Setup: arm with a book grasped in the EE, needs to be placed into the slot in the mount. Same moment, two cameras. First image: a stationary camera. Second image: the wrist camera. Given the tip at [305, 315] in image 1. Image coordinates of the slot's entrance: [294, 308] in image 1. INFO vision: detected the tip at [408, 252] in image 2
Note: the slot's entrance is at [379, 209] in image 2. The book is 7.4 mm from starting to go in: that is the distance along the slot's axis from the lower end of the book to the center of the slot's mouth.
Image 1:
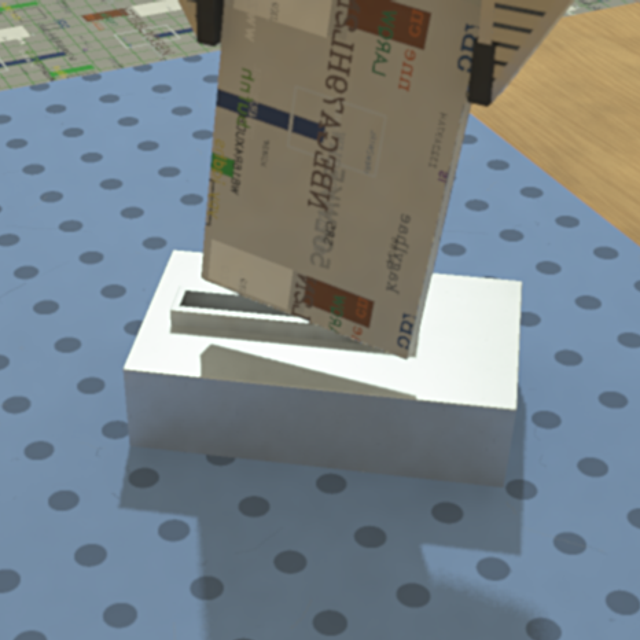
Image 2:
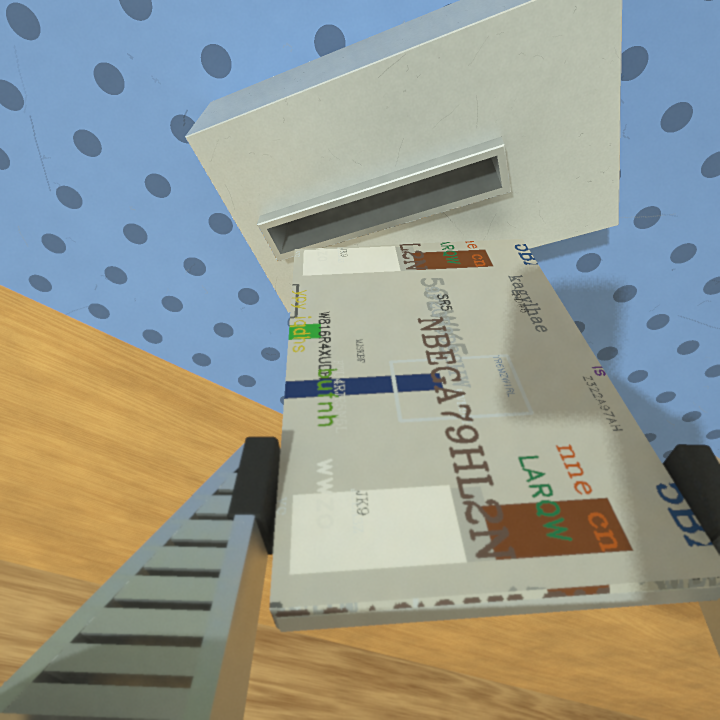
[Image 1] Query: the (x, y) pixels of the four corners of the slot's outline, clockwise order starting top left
[185, 289], [411, 310], [409, 328], [178, 306]
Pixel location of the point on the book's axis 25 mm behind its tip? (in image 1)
[315, 248]
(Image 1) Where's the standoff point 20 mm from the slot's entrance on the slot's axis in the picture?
[295, 256]
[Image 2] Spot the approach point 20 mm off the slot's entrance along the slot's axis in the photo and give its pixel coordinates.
[379, 242]
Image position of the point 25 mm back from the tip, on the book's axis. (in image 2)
[419, 296]
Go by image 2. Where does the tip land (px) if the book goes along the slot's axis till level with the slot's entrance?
[407, 240]
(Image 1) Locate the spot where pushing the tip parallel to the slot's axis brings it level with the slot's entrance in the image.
[304, 334]
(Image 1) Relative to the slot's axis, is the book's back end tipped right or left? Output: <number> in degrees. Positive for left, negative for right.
-6.1
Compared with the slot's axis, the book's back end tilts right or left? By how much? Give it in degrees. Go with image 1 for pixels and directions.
Right, 6.1 degrees
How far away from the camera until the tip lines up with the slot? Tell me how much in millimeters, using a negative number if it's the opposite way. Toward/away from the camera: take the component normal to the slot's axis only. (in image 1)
+14.7
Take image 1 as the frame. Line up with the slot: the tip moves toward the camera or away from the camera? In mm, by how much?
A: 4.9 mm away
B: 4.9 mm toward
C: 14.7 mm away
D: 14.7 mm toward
C
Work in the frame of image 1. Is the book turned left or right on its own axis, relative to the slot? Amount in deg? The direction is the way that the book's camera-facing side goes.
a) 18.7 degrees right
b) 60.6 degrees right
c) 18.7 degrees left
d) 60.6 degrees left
c
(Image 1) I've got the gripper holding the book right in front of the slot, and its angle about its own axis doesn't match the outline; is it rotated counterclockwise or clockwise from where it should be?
It's rotated 18.7° clockwise from where it should be.
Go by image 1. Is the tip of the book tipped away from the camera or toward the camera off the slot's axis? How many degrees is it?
Away, 0.3 degrees
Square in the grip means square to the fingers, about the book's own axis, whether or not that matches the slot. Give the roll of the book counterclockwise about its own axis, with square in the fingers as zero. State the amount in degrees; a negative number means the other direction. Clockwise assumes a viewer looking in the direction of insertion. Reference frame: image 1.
+0.1
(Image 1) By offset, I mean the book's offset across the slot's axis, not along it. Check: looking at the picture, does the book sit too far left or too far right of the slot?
Too far right
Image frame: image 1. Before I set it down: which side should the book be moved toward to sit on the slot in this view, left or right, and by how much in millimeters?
Left, 3.5 millimeters
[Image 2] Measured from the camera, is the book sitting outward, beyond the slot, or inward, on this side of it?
Outward
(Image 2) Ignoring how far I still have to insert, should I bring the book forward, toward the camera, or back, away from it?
I should bring it forward.
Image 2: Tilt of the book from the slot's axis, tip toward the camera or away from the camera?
Away
